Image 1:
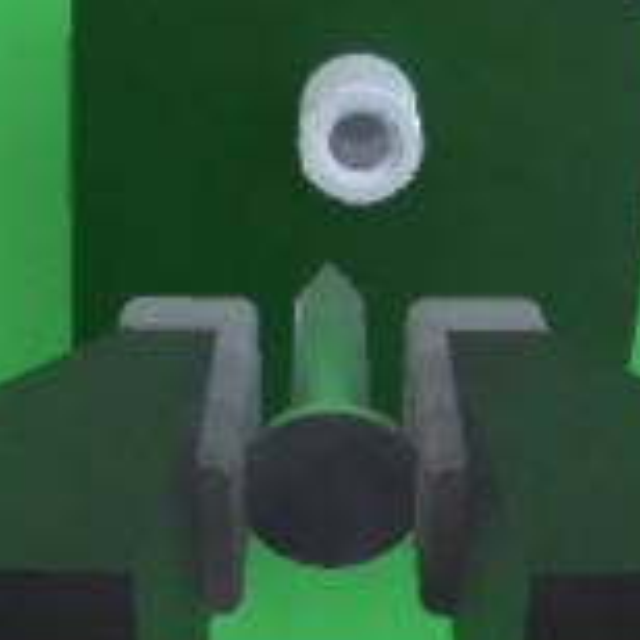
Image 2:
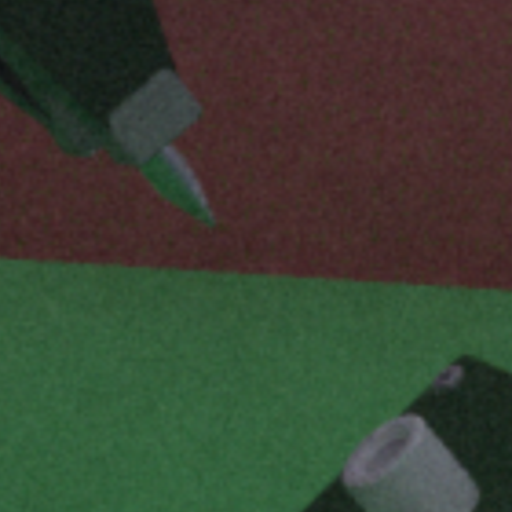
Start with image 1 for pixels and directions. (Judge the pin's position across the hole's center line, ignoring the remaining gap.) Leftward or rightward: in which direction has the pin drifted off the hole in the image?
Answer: Leftward

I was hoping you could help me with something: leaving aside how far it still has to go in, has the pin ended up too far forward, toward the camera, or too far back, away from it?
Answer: forward

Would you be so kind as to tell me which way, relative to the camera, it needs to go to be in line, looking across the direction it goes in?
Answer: Away from the camera

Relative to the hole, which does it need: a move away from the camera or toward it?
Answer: away
